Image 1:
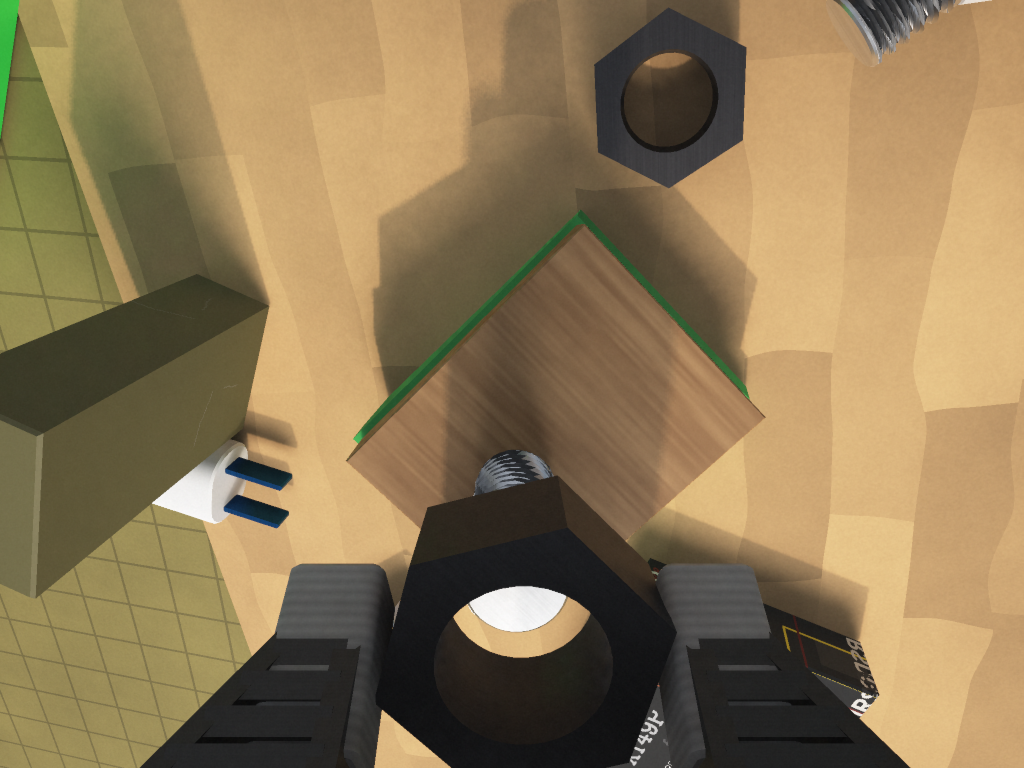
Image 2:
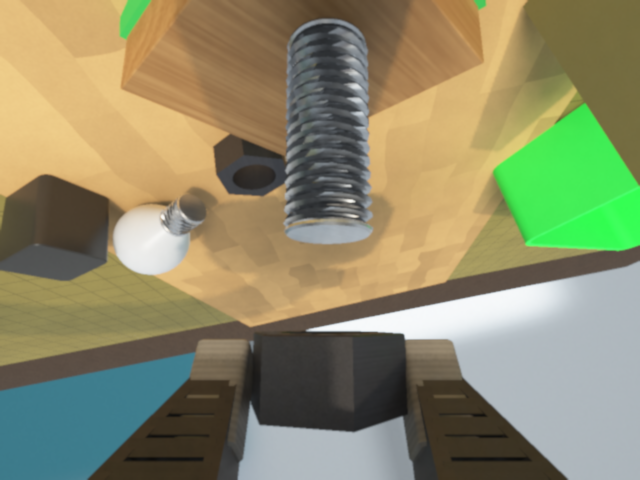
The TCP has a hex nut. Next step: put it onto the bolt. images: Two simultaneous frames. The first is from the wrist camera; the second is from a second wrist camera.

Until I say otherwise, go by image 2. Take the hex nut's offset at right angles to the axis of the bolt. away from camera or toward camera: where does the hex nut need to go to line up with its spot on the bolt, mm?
toward camera, 8.8 mm

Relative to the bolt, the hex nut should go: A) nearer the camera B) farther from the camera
A
